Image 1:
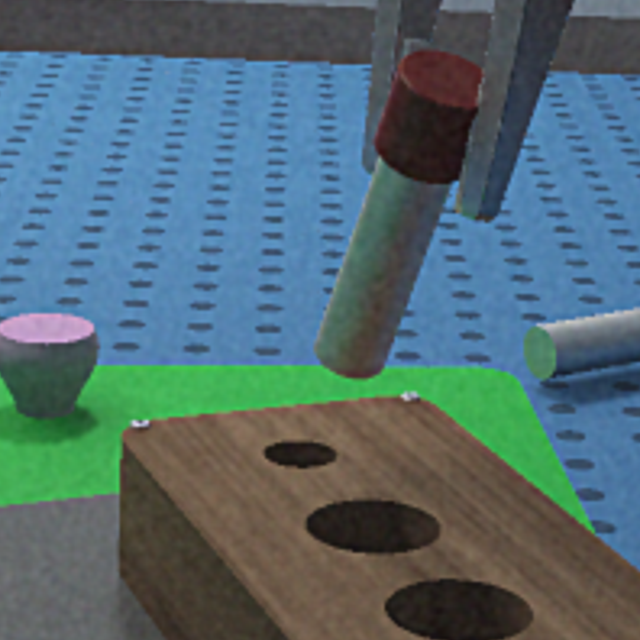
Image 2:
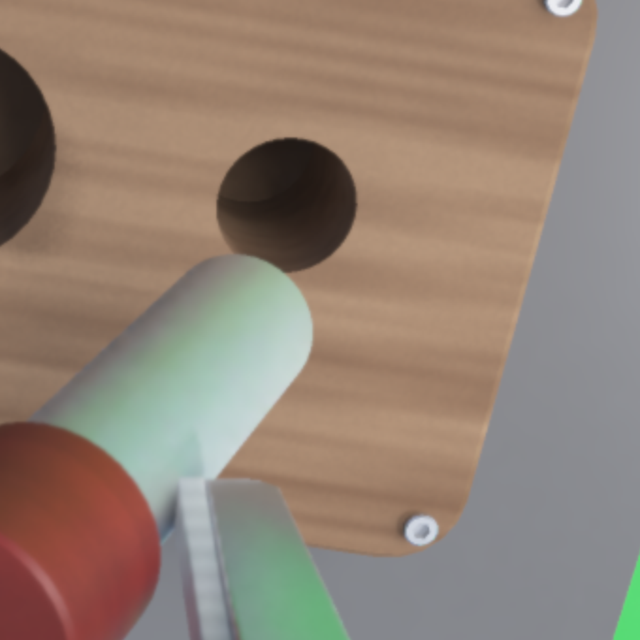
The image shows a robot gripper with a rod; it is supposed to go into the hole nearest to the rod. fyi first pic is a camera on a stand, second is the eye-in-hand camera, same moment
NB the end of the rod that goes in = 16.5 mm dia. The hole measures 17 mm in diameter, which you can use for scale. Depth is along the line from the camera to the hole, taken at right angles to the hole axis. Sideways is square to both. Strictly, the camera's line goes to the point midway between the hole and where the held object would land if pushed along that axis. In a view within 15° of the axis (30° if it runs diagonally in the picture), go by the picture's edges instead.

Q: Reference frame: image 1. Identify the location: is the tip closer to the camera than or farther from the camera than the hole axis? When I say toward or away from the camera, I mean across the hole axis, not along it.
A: Closer
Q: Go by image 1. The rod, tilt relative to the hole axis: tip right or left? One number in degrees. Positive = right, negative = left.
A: -13
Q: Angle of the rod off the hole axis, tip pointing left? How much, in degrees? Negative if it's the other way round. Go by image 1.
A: 13
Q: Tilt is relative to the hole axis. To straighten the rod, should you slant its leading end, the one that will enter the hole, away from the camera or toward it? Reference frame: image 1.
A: toward
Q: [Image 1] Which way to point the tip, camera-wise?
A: Toward the camera.
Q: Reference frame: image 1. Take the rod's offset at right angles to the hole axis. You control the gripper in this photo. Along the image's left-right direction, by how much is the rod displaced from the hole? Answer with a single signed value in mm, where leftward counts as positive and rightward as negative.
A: -10.1 mm
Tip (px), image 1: (349, 354)
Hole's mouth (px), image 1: (300, 454)
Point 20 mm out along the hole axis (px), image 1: (303, 370)
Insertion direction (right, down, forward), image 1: [-0.05, 0.97, 0.24]
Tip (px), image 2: (238, 326)
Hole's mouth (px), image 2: (286, 206)
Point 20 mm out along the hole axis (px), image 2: (313, 255)
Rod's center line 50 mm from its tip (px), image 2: (72, 506)
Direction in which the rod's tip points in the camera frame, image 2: [0.42, -0.32, 0.85]
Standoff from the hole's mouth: 25.6 mm
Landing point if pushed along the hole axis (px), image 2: (212, 256)
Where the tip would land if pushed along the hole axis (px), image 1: (344, 462)
